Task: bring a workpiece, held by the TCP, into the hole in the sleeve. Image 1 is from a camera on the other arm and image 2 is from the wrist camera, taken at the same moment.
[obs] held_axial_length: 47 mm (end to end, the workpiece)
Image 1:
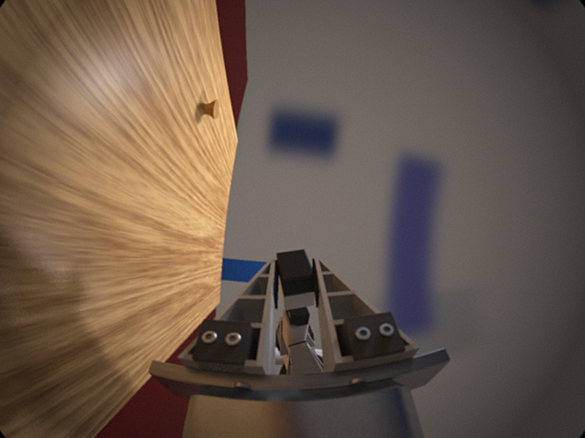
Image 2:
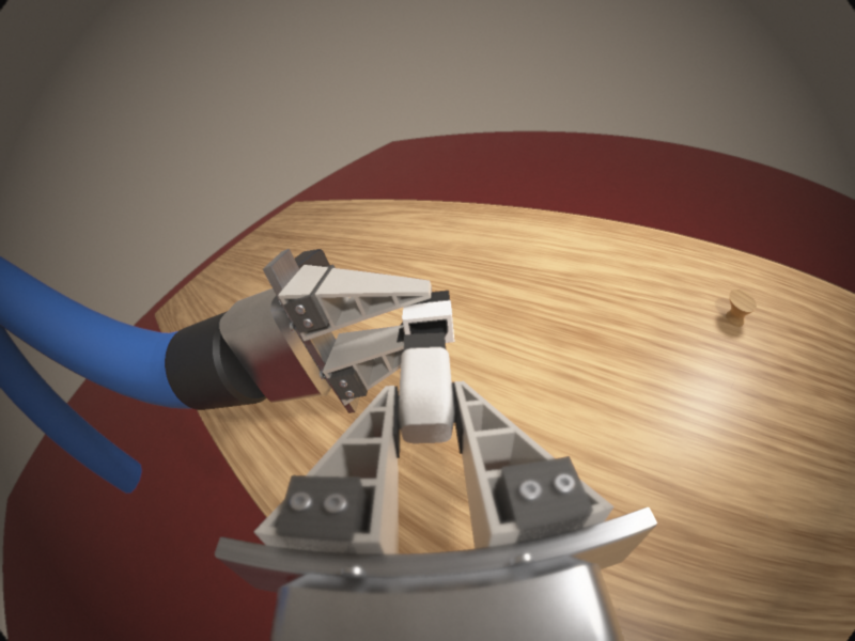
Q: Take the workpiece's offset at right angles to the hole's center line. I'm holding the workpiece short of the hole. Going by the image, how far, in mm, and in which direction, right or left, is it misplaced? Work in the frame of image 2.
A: 1.8 mm, left
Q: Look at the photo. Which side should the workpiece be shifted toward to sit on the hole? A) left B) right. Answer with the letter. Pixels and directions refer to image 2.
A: B
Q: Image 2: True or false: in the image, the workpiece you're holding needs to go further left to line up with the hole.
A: False
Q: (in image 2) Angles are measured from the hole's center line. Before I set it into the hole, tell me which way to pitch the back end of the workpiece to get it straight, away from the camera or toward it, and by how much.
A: Toward the camera by 4°
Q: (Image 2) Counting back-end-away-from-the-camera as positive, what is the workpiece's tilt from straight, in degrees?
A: 4 degrees
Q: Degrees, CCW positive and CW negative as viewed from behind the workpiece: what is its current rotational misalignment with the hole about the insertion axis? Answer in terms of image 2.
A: -5°
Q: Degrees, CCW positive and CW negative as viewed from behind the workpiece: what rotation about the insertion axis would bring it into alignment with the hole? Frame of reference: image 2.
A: 5°
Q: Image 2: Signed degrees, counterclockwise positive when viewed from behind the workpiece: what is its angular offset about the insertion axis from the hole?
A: -5
